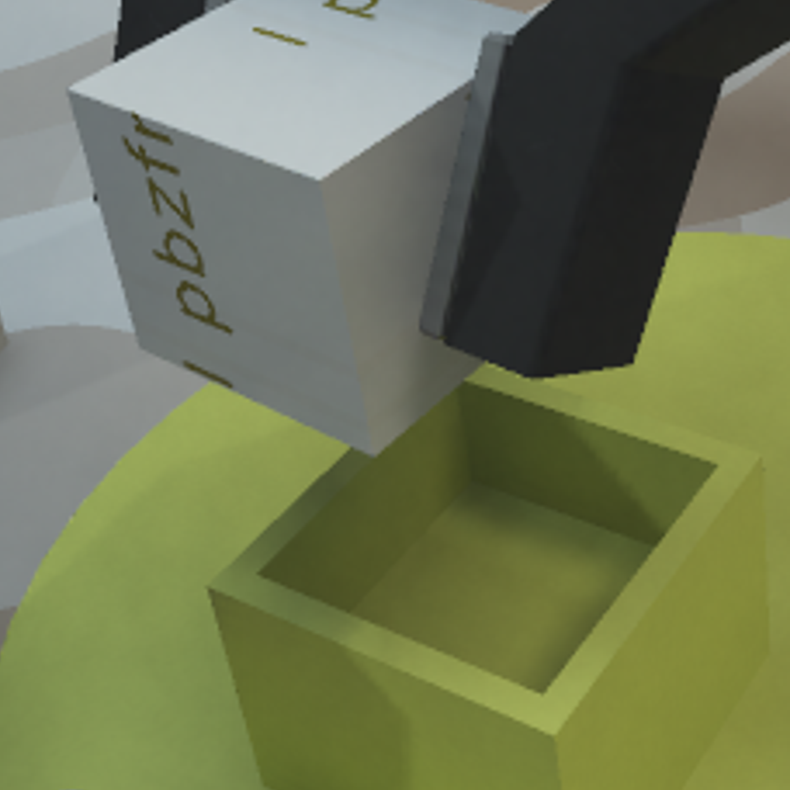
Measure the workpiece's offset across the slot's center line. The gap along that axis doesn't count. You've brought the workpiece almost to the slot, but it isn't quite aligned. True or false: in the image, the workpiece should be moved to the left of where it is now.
False
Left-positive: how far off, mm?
7.6 mm
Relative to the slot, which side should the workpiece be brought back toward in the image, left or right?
Right
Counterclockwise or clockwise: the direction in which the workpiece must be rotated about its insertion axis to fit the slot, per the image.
counterclockwise
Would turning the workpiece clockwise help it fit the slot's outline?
No.
